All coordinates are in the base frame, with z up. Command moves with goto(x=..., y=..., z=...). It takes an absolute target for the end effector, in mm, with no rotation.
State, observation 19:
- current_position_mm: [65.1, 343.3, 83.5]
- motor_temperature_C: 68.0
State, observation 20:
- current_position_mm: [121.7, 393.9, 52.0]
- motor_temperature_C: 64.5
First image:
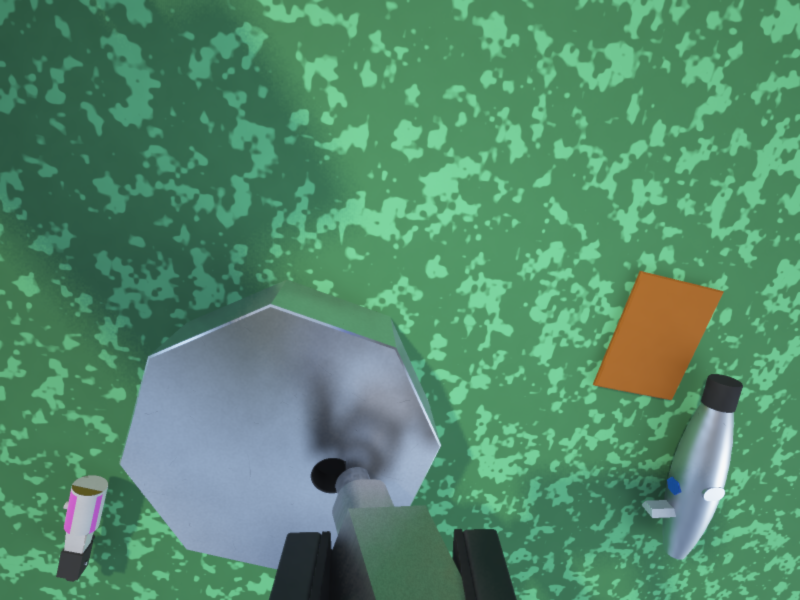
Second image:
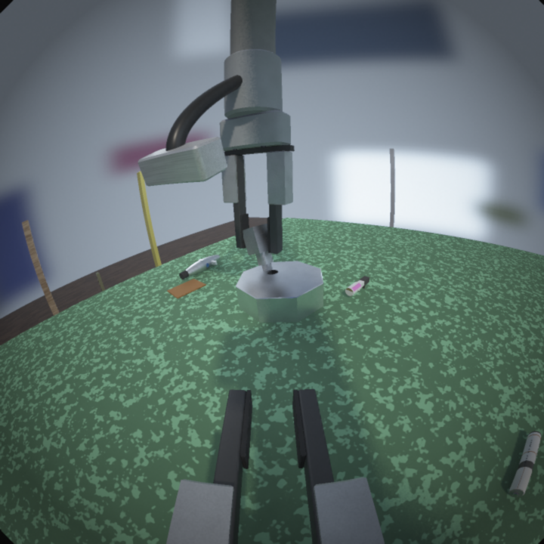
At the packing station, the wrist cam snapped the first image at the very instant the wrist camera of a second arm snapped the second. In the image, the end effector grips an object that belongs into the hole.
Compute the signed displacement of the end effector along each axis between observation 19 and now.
[56.6, 50.6, -31.5]
